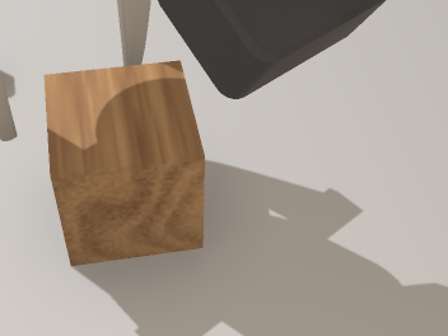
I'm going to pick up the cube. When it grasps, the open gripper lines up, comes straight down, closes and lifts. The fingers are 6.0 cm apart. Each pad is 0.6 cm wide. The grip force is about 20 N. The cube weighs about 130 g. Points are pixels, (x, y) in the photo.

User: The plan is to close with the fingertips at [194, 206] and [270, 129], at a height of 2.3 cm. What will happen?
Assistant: A finger hits the cube on the way in.
